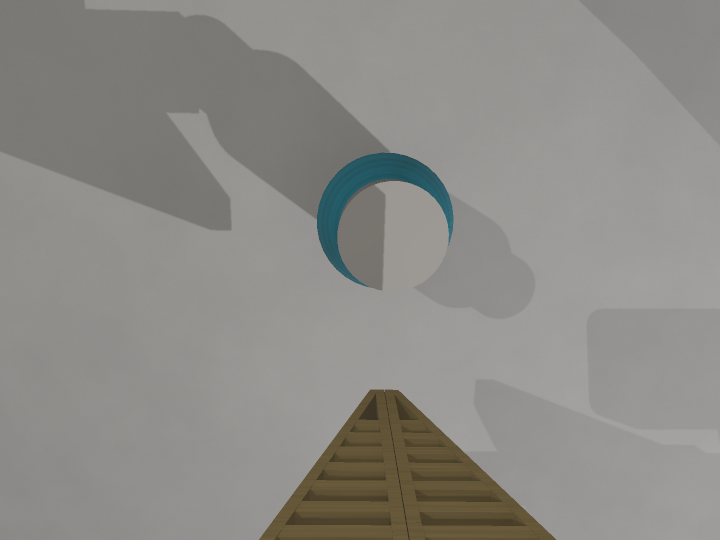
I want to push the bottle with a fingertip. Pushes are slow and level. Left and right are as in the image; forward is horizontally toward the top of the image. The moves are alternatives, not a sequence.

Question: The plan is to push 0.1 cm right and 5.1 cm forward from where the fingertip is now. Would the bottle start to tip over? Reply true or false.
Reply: true

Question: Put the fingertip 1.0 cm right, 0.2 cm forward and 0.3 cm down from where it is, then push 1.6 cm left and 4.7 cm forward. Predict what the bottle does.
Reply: It starts to tip over.

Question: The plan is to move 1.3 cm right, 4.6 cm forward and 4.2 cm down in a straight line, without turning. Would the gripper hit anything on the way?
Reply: Yes

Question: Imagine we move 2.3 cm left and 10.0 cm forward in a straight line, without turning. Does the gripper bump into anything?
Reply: Yes.
